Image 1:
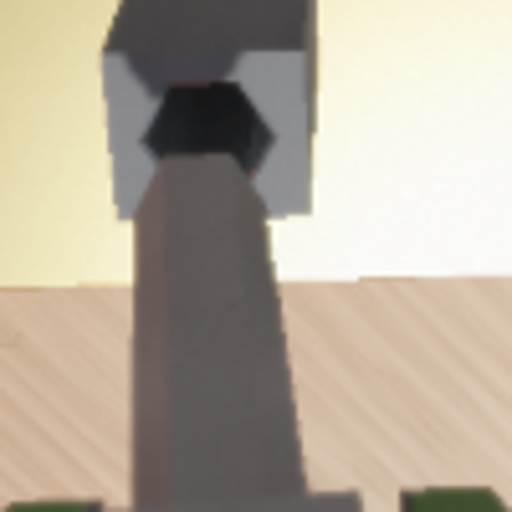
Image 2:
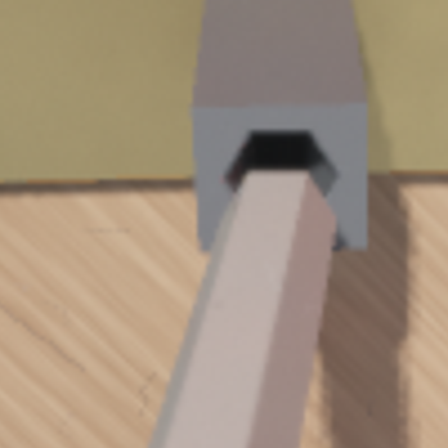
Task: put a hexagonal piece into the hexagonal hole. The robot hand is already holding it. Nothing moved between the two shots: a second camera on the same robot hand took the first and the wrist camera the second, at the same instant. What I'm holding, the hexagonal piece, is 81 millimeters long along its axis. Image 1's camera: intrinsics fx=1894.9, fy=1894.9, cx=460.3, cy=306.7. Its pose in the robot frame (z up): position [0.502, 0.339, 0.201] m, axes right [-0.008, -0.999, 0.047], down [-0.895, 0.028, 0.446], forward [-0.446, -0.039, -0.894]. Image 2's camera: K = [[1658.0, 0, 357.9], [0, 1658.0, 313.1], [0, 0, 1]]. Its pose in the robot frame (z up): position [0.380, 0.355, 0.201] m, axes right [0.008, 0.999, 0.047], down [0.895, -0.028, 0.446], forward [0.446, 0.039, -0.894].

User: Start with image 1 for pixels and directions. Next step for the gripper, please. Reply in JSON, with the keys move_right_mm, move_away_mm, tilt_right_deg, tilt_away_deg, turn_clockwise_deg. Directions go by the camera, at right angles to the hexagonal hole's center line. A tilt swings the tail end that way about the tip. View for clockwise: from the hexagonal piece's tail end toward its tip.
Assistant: {"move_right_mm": -0.5, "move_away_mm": -1.1, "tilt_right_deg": -6, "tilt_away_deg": 1, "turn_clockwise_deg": 0}
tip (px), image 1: (200, 208)
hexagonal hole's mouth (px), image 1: (207, 138)
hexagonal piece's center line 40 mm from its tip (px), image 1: (217, 461)
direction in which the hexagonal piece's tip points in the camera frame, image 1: [-0.15, -0.44, 0.89]
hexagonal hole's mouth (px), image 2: (281, 180)
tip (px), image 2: (279, 218)
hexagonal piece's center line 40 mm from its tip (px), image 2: (225, 440)
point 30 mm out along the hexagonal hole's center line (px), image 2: (283, 313)
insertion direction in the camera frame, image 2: [-0.05, -0.45, 0.89]
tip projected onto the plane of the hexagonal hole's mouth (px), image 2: (278, 168)
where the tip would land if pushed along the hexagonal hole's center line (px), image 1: (211, 151)
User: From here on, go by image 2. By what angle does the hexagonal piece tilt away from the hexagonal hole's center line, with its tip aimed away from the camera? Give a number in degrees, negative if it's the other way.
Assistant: 0
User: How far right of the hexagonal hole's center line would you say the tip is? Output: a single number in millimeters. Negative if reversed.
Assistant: 0
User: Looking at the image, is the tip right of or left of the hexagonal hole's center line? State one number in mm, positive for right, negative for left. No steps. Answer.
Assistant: 0
